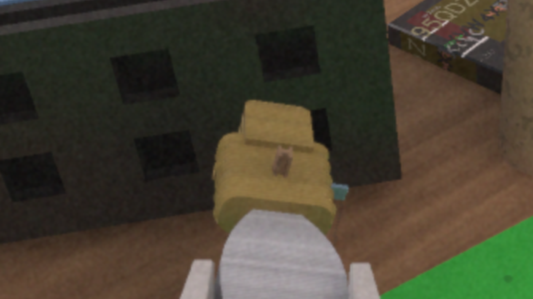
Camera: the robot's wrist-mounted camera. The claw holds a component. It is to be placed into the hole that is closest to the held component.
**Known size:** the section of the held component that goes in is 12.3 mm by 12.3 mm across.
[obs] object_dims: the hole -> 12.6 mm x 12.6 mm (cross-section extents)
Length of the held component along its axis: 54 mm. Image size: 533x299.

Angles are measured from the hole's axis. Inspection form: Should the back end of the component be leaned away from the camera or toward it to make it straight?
The back end should be leaned 2° toward the camera.
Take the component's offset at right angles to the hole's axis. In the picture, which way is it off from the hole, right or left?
left
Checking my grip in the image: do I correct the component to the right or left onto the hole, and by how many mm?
Right, 5 mm
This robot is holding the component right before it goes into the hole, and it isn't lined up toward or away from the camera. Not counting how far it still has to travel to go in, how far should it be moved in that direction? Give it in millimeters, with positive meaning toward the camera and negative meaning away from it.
+2 mm
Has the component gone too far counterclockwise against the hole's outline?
No
